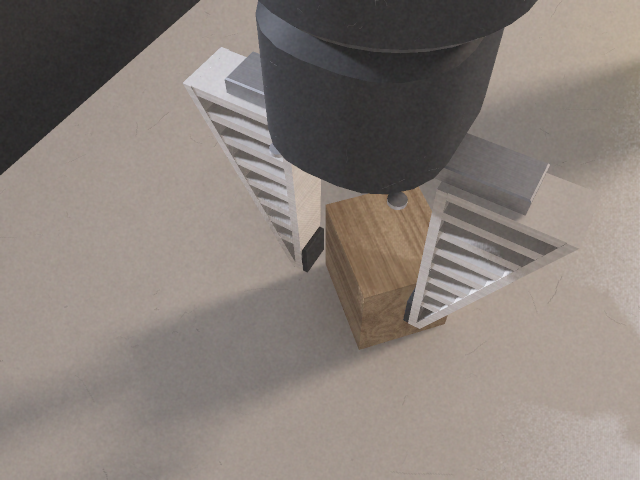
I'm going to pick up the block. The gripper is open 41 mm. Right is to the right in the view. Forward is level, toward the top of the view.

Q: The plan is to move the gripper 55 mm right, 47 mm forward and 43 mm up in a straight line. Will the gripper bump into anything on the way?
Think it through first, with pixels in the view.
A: Path of the gripper's tip: (361, 283) to (510, 113)
Height above the table: 43 mm to 87 mm
Nothing is in the way.
Answer: No
